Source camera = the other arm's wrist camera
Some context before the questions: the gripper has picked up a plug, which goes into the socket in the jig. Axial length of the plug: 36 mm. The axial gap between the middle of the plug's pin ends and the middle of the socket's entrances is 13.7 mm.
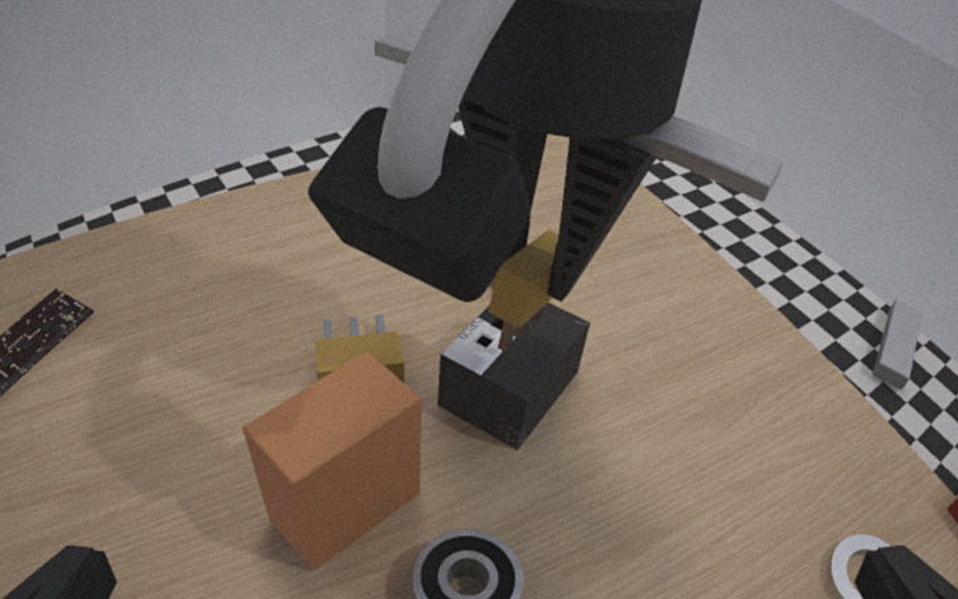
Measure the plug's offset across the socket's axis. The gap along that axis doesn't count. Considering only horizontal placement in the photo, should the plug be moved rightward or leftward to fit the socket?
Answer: It should be moved leftward.
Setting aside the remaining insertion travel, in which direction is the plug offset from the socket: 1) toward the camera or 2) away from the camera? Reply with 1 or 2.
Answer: 1
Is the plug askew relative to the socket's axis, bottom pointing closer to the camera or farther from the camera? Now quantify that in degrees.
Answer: 8 degrees closer
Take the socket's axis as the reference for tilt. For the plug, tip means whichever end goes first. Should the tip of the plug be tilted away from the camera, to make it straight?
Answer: Yes
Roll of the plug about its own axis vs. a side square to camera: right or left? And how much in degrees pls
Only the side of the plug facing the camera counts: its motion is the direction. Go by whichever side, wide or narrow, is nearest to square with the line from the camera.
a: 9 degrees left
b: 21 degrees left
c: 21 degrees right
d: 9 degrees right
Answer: b
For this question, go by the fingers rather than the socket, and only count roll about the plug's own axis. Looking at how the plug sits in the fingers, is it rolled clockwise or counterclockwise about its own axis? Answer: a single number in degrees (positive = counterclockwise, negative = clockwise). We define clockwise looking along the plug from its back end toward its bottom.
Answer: 0
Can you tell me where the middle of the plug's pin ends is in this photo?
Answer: [519, 333]
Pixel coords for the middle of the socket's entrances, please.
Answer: [500, 323]
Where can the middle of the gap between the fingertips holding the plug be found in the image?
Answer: [534, 283]
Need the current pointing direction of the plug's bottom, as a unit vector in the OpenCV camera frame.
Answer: [-0.18, 0.76, 0.62]
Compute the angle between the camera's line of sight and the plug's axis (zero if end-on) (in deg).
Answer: 54
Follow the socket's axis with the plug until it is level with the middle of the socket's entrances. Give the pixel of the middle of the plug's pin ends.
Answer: [515, 357]
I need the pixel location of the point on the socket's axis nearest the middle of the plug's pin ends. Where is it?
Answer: [503, 298]
